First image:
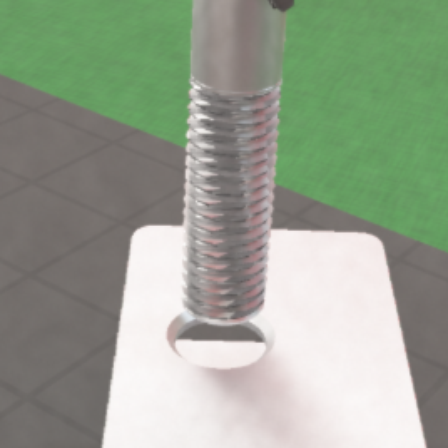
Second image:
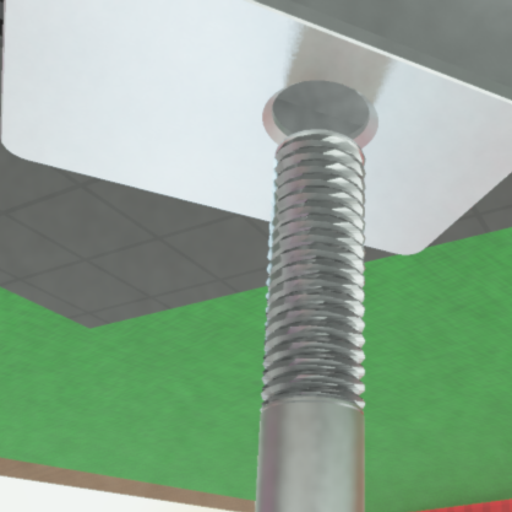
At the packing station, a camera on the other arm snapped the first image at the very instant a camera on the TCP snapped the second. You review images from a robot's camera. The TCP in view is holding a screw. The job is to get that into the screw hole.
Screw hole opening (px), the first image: [221, 334]
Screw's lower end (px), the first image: [223, 302]
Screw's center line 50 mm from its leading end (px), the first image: [234, 107]
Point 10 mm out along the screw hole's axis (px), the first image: [223, 299]
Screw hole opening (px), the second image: [320, 122]
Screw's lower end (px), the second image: [319, 156]
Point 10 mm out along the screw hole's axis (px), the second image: [319, 160]
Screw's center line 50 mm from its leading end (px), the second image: [313, 376]
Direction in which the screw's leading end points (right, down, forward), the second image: [0.00, -0.94, 0.35]
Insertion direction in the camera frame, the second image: [0.00, -0.94, 0.35]
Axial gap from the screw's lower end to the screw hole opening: 9 mm
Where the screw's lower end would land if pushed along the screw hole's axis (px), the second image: [320, 122]
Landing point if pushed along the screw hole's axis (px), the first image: [221, 334]
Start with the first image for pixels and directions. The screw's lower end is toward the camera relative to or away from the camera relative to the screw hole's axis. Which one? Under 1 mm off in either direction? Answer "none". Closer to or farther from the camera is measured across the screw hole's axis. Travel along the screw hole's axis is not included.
none
